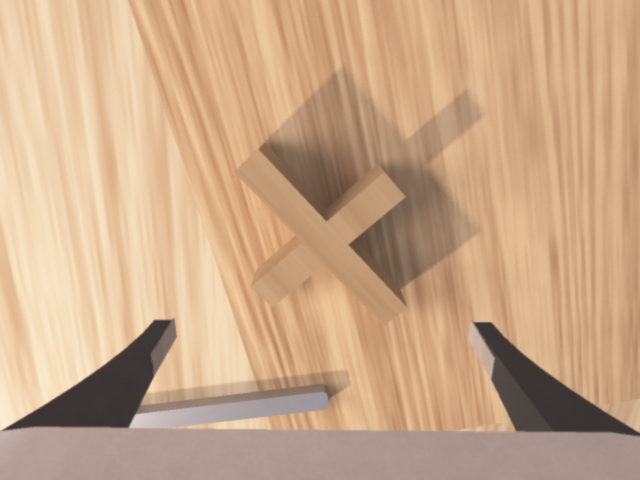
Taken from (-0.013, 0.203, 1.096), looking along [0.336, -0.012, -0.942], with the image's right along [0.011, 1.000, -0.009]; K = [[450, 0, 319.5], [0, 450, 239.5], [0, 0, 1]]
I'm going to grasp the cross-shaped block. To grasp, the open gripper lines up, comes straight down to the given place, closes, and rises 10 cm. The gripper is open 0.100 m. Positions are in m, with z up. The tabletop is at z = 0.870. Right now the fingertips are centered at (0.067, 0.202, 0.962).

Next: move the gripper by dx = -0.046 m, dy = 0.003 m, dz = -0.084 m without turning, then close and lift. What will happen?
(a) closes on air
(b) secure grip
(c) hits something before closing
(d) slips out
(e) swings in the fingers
d

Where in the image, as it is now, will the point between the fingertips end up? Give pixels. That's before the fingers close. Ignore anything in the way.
(329, 153)

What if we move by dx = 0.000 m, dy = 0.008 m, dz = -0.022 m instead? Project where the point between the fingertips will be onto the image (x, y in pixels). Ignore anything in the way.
(343, 299)

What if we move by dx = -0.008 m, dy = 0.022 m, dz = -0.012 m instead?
(383, 292)
